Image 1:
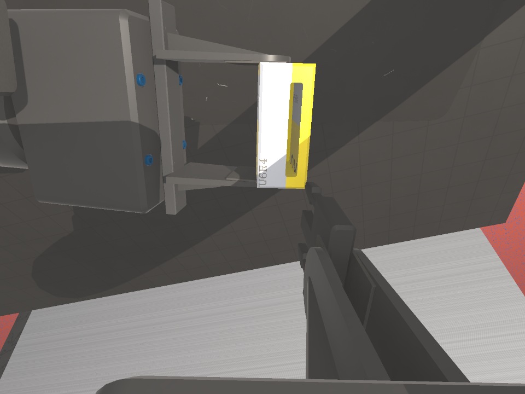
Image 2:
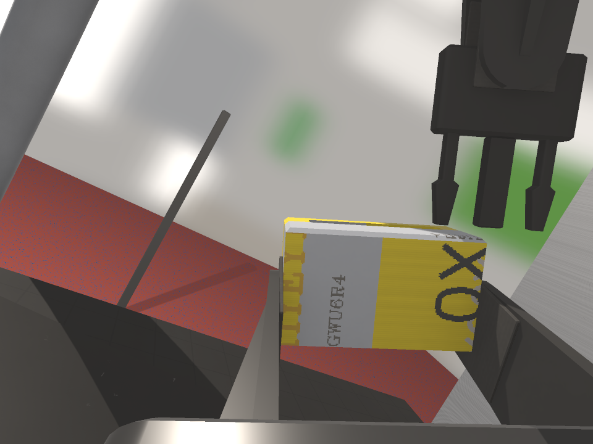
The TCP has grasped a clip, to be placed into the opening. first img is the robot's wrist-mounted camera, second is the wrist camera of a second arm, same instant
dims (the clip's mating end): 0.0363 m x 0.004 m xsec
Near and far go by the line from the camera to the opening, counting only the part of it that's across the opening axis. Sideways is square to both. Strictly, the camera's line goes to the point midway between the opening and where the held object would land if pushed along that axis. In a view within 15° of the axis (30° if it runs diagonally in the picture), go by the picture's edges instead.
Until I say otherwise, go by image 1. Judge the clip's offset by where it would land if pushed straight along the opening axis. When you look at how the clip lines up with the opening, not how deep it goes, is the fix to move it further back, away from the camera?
No
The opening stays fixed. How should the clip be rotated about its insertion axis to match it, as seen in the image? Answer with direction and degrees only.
counterclockwise 3 degrees
